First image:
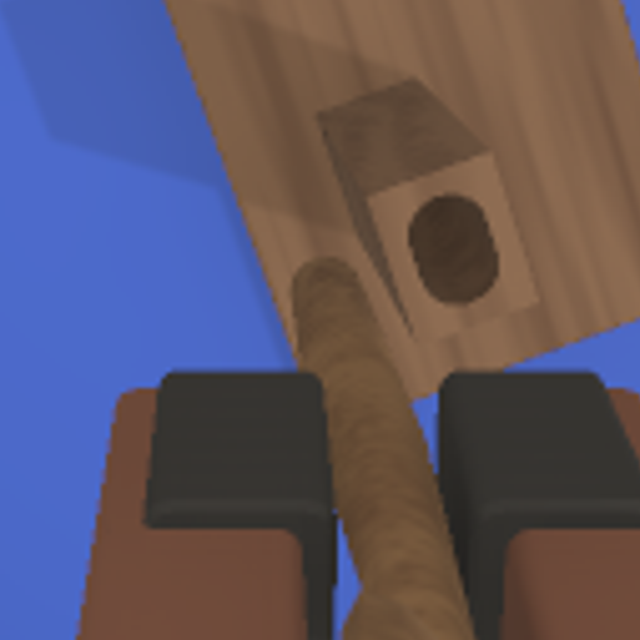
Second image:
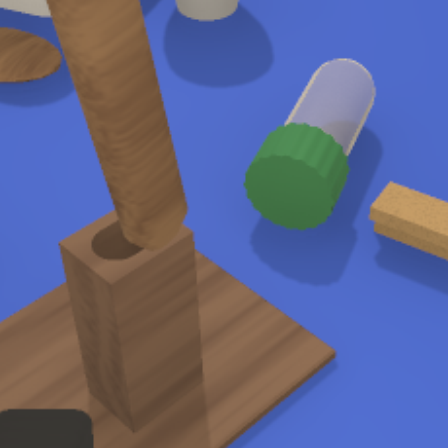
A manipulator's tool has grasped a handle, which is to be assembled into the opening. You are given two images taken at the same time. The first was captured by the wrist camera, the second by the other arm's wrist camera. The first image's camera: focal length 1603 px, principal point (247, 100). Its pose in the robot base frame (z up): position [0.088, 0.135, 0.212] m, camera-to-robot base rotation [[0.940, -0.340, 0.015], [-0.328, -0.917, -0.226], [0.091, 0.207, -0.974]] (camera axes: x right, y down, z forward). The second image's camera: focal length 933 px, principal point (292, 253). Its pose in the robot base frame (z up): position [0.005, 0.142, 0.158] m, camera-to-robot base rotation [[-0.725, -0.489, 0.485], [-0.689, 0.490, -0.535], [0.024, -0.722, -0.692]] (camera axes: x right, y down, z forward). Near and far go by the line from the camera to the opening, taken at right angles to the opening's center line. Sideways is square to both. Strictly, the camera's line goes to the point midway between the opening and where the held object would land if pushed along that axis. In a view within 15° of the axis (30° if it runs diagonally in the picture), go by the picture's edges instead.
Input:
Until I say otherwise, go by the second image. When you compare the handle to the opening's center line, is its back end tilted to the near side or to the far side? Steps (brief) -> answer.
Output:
Leading end at (159, 235)
30 mm back along its center line: (119, 91)
If it were straight, that would be at (143, 70)
The difference has a component of 15.9 px to the near side
At about 4.2 px/mm, that's 15.9 / 4.2 = 3.8 mm
Its back end leans asin(3.8 / 30) = 7° that way, so its leading end points to the far side
So: Near side
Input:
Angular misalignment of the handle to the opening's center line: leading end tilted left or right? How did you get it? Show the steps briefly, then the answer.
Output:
Leading end at (159, 235)
30 mm back along its center line: (119, 91)
If it were straight, that would be at (143, 70)
The difference has a component of 26.3 px left
At about 7.63 px/mm, that's 26.3 / 7.63 = 3.4 mm
Its back end leans asin(3.4 / 30) = 7° that way, so its leading end points right
So: Right
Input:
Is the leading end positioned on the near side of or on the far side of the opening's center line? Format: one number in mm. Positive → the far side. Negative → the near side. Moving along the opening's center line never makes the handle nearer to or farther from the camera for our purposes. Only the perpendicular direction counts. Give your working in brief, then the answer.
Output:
The second image: leading end at (159, 235), opening at (126, 236)
The first image: leading end at (332, 302), opening at (453, 250)
Let g be the gap along the axis, d the offset away from the second image's camera, and s the offset to the right in the second image
s ≈ 5.4 mm
In the second image it looks -0.4 mm out along the axis: 0.74 g + 0.67 d - 0.01 s = -0.4
In the first image it looks -13.2 mm across the axis (right is positive): 0.62 d - 0.79 s = -13.2
Solving: g = 12.6 mm, d = -14.4 mm
So: -14.4
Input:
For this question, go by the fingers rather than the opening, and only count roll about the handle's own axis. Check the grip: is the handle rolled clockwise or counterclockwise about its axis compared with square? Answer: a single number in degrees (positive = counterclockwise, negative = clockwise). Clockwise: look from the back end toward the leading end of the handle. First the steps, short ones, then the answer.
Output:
Across its leading end, its midline runs from (144, 248) to (174, 221)
Square in the fingers, that would run from (140, 243) to (179, 226)
So it's rolled about 23° counterclockwise
So: 23
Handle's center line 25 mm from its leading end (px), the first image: (347, 357)
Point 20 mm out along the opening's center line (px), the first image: (497, 310)
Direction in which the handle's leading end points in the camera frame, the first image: [0.00, -0.06, 1.00]
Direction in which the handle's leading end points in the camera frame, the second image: [0.06, 0.61, 0.79]
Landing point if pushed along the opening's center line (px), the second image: (165, 291)
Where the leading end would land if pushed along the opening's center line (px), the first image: (315, 264)
